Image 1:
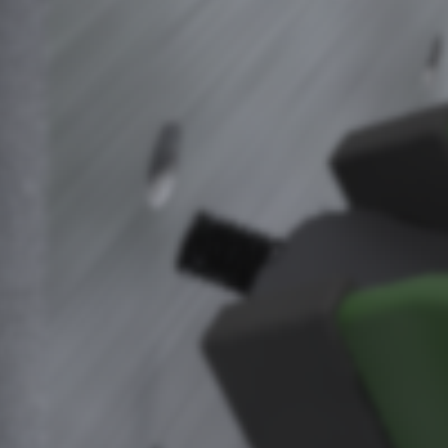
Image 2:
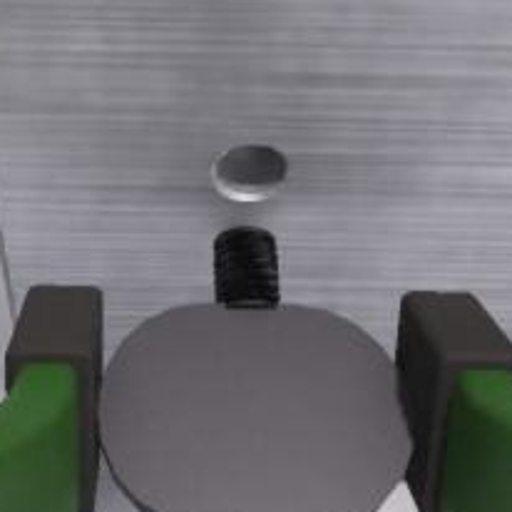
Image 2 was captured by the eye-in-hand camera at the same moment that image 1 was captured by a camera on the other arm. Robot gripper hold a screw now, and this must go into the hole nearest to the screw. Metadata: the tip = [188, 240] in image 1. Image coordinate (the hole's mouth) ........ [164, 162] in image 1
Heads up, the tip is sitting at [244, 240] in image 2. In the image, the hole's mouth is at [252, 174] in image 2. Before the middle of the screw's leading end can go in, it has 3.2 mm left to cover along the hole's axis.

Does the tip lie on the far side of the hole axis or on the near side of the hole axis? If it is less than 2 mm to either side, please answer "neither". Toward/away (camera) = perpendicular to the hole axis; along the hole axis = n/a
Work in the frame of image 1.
Far side
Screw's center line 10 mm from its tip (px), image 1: [274, 272]
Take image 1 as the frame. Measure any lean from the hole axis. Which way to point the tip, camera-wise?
Away from the camera.
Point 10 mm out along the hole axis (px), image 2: [258, 240]
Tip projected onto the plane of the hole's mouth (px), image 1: [160, 234]
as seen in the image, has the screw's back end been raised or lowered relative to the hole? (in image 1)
it's been lowered.
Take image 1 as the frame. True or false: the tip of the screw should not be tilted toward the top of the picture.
True
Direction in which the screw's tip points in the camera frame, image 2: [0.01, -0.79, 0.62]
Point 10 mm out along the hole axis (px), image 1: [253, 181]
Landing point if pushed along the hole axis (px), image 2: [243, 220]
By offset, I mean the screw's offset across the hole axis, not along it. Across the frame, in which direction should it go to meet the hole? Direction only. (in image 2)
right
